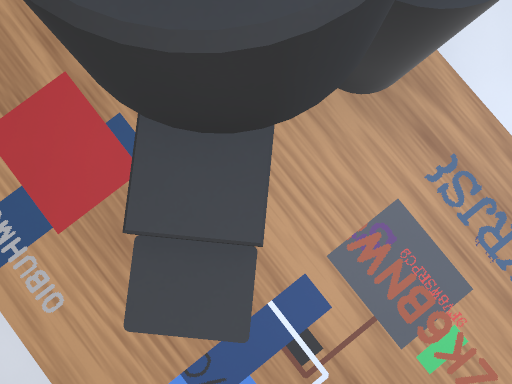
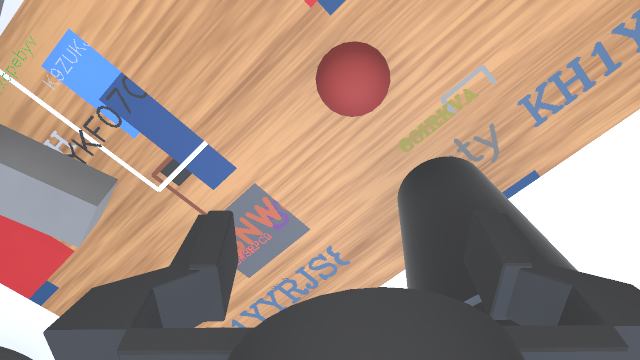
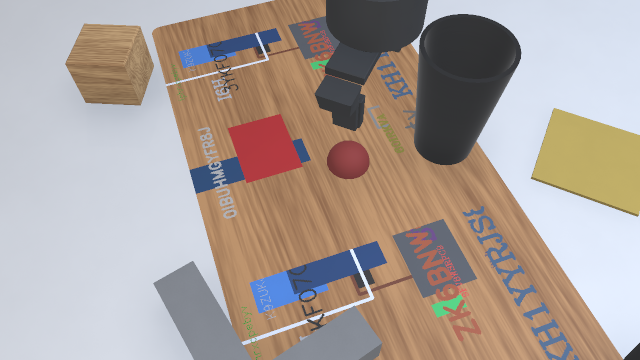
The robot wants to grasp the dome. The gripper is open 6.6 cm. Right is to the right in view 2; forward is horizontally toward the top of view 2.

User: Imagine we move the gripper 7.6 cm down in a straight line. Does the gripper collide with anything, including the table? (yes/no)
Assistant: no
